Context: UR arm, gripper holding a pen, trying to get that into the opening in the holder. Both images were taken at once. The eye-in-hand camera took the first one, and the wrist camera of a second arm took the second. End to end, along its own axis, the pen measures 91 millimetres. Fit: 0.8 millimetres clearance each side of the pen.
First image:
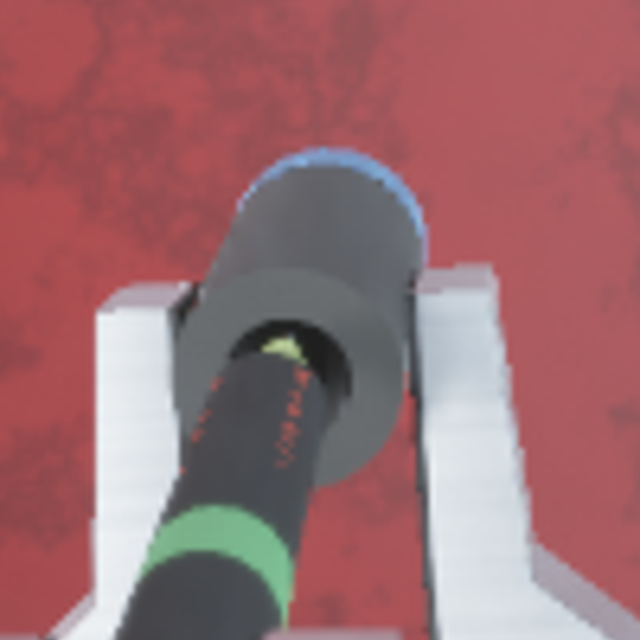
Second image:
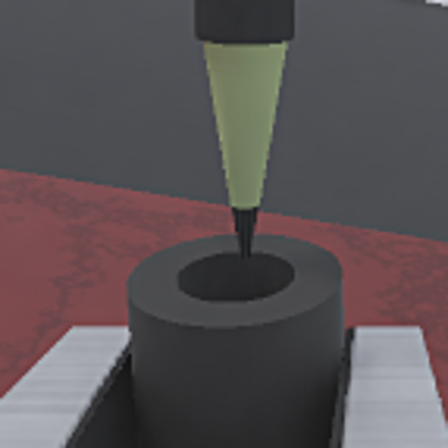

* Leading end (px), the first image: [287, 338]
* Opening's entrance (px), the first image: [287, 380]
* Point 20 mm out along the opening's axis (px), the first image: [257, 478]
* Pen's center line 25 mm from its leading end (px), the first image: [258, 436]
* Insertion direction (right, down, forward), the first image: [0.01, -0.22, 0.98]
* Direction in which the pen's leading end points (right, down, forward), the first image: [-0.02, -0.16, 0.99]
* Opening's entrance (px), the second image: [235, 275]
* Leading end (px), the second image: [245, 256]
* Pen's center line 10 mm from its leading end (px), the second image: [245, 141]
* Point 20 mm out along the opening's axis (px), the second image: [225, 34]
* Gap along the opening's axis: 0.02 cm
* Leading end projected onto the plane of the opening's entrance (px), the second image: [245, 258]
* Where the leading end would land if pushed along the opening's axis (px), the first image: [288, 338]

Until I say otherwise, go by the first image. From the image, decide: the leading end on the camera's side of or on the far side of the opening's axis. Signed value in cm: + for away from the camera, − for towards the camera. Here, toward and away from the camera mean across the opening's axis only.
-0.32

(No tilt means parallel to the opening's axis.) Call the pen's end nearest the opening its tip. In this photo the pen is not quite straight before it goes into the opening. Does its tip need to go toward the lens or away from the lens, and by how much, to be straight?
Toward the lens, 4°

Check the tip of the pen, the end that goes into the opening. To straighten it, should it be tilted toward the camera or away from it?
Toward the camera
